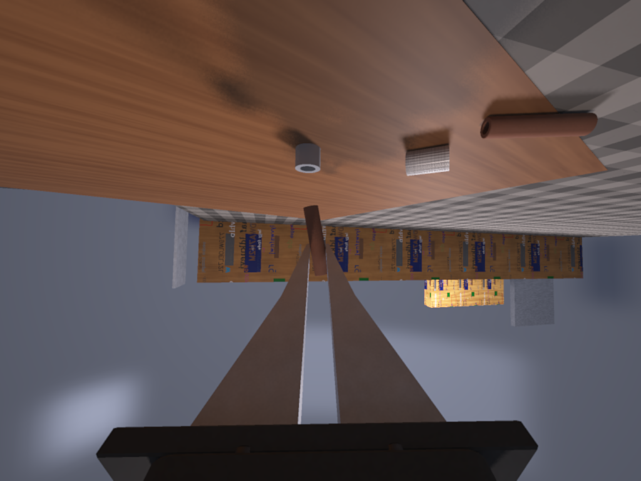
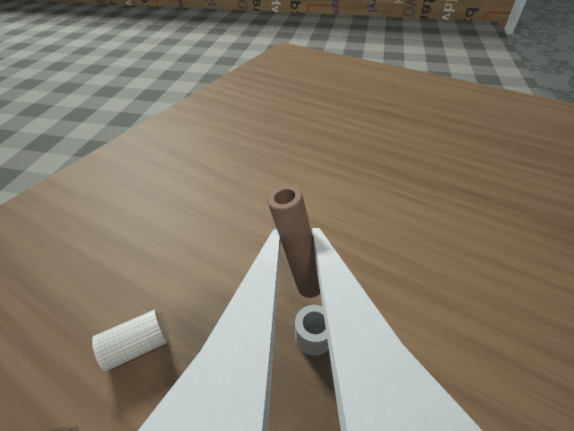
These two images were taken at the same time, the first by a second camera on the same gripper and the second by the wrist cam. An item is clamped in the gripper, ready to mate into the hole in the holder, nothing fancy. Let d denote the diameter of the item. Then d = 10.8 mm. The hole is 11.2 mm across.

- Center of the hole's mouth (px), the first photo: [307, 168]
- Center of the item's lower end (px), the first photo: [310, 207]
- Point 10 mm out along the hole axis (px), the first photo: [307, 182]
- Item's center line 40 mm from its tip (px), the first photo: [320, 261]
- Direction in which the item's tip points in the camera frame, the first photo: [-0.17, -0.98, 0.03]
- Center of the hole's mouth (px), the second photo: [314, 322]
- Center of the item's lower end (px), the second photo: [310, 286]
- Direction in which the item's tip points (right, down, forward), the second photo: [0.21, 0.69, 0.69]
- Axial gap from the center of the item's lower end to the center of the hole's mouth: 27.2 mm
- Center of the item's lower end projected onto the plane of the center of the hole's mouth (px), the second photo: [308, 319]
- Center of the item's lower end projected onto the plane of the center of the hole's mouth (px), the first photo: [311, 169]

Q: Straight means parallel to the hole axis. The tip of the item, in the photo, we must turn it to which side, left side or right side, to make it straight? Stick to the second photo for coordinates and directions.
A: left

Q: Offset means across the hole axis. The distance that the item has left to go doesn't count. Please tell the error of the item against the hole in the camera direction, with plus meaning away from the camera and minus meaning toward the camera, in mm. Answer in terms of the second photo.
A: +1.5 mm

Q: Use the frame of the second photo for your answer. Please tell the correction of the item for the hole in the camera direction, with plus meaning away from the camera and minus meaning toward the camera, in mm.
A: -1.5 mm

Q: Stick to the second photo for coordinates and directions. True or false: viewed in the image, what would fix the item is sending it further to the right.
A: True
